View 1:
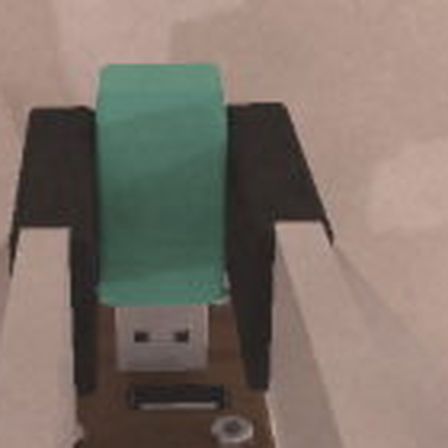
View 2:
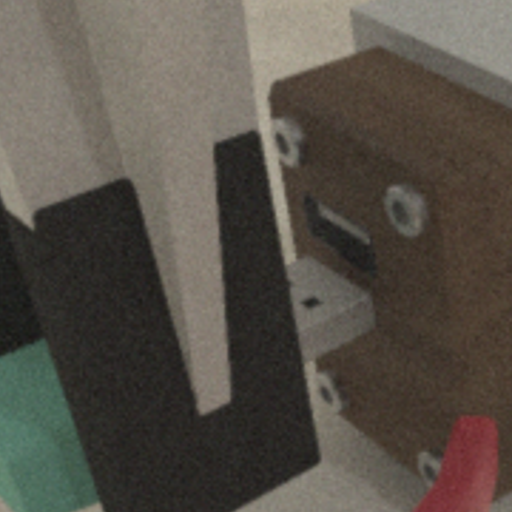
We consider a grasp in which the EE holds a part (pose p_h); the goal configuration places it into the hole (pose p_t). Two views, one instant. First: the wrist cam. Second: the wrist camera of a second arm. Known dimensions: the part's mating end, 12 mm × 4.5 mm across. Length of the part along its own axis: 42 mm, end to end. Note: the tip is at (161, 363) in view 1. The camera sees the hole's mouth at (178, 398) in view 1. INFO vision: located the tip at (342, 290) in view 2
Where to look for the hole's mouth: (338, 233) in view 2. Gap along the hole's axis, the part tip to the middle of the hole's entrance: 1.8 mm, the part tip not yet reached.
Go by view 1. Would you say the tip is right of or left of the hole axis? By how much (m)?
0.0024 m left
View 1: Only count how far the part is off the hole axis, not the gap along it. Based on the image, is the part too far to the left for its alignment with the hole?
Yes
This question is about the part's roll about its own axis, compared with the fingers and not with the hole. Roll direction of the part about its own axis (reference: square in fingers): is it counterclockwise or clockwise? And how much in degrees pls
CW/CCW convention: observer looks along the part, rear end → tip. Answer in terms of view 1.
0°
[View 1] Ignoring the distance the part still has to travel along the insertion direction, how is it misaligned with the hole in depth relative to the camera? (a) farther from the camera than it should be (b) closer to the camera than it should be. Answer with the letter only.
a
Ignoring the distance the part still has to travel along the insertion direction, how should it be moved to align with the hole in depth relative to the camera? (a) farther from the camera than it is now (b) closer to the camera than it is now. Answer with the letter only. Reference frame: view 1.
b
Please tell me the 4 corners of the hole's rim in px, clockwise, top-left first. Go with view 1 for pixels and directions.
(131, 388), (224, 386), (227, 407), (132, 409)
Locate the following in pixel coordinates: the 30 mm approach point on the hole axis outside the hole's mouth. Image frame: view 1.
(183, 195)
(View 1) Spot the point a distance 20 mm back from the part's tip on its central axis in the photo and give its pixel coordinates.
(160, 233)
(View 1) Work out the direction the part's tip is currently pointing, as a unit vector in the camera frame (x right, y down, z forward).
[0.00, 0.97, 0.26]
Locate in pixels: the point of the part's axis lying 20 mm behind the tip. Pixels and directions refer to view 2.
(185, 365)
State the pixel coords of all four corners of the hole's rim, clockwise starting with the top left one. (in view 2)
(303, 194), (369, 234), (374, 273), (310, 232)
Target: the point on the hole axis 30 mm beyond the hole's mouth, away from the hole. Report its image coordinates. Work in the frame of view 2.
(86, 341)
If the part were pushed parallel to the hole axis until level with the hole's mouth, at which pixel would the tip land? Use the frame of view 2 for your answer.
(356, 284)
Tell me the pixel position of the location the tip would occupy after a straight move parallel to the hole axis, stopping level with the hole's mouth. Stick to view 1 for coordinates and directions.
(161, 374)
